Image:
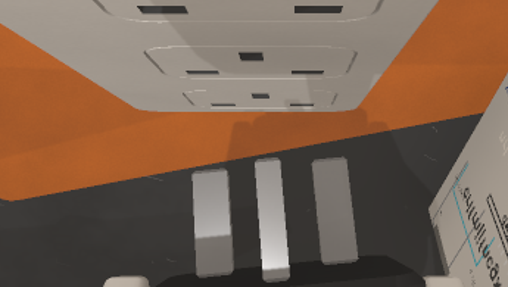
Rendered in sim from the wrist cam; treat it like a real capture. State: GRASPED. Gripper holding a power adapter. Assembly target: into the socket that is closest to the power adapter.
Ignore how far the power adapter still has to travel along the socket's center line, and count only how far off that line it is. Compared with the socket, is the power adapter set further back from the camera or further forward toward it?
Further forward
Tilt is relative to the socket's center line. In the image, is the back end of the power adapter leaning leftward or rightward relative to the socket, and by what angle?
Rightward, 5°
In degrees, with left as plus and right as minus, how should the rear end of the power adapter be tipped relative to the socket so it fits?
+5°
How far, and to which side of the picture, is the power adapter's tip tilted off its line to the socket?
5° to the left
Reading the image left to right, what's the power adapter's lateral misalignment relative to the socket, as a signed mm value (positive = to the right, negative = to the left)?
+3.0 mm
